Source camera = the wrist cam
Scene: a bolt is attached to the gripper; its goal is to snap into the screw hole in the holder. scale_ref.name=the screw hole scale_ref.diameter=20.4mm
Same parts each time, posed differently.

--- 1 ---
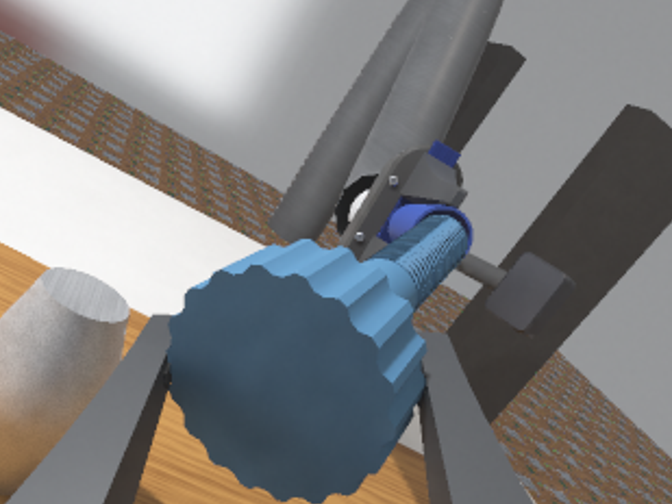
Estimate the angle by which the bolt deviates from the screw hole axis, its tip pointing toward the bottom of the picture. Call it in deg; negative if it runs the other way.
-9

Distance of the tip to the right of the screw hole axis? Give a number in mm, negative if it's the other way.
-3.6
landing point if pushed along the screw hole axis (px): x=431, y=239

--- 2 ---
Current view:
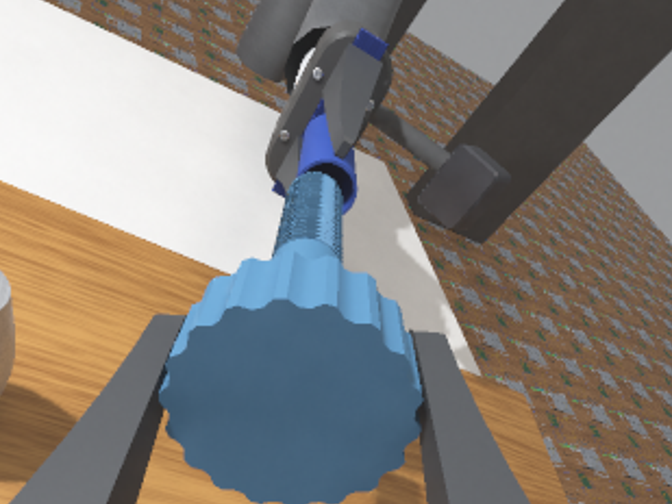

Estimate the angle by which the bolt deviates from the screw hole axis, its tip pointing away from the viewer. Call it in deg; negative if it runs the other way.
1

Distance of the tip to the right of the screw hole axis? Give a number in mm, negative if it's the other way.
-3.9
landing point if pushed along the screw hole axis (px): x=315, y=189

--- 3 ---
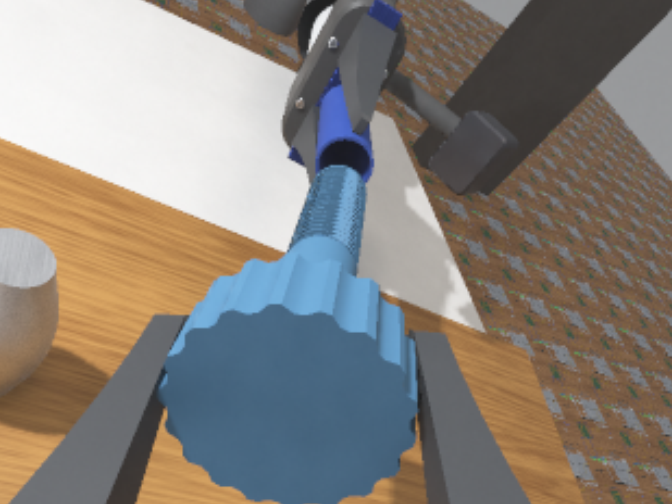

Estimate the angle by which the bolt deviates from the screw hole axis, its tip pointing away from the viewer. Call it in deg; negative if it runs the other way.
4

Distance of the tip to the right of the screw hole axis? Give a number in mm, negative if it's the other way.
-2.2
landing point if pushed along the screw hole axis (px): x=338, y=160

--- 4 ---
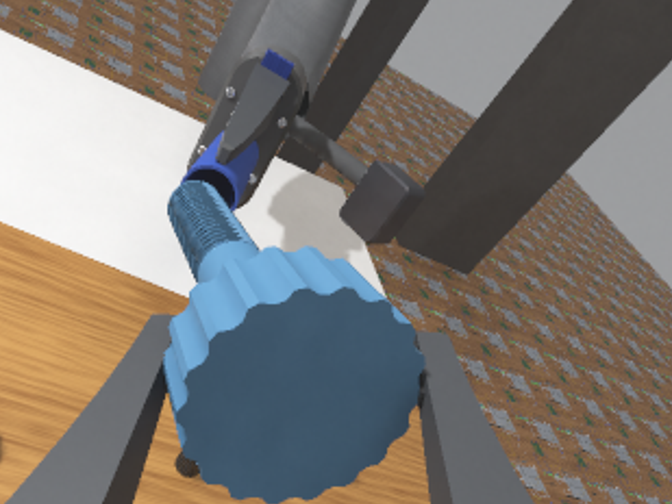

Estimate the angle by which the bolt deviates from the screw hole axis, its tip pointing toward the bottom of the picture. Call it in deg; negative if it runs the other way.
-1

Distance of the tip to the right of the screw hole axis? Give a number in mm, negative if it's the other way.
-0.8
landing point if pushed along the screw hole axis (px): x=206, y=190

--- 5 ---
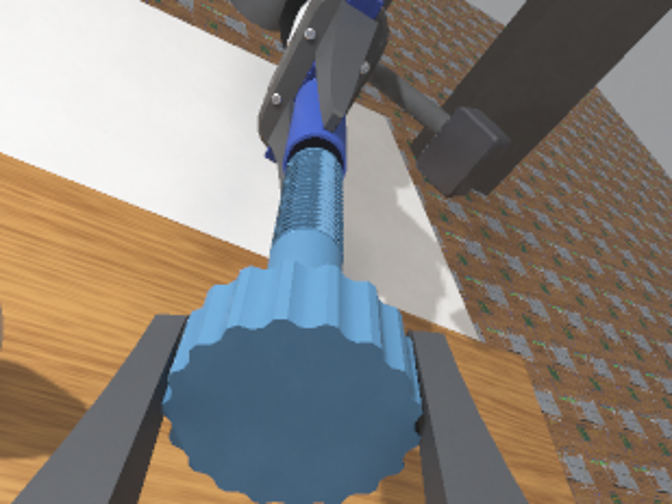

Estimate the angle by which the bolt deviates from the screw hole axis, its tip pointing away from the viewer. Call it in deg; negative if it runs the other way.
0

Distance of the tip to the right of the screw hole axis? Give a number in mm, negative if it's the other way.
0.0
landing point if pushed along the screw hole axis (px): x=314, y=165

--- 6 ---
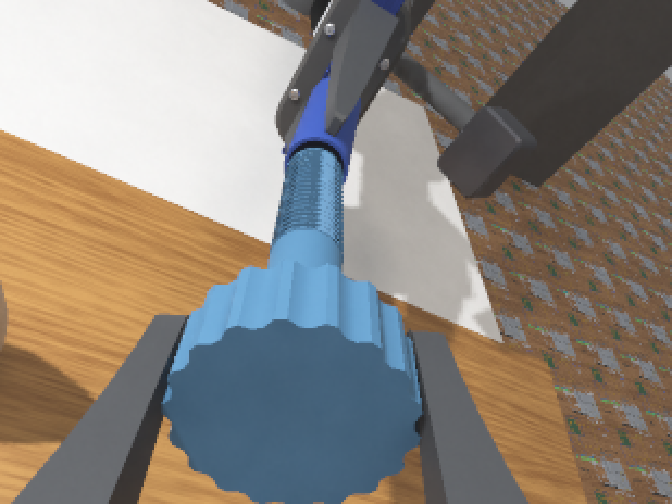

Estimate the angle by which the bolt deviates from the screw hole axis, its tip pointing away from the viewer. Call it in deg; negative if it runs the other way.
3
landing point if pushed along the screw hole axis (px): x=315, y=168

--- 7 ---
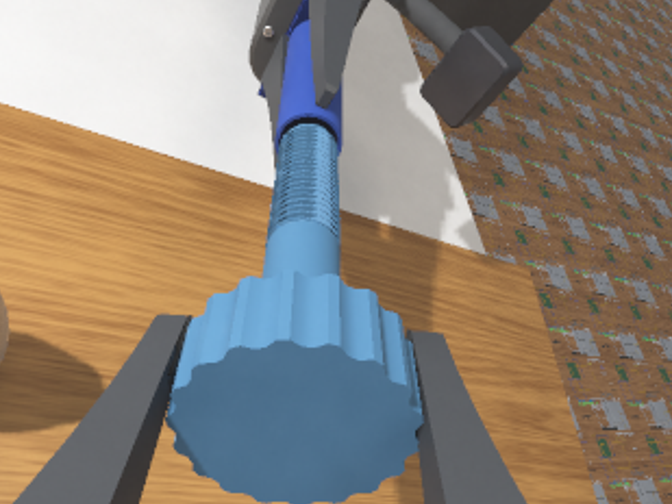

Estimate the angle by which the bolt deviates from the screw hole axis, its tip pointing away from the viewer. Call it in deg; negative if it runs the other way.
7

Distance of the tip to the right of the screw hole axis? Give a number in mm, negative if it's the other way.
0.0
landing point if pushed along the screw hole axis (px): x=308, y=144

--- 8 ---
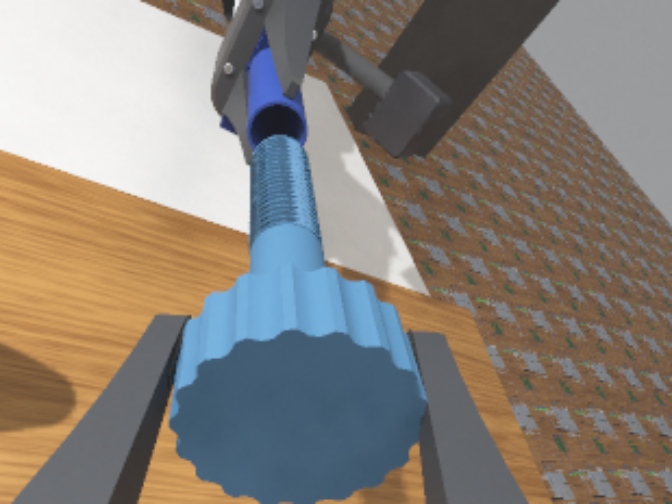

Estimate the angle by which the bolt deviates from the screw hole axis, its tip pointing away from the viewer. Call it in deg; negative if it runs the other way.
0

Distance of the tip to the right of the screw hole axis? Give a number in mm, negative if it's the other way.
0.1
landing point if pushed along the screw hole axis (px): x=277, y=132
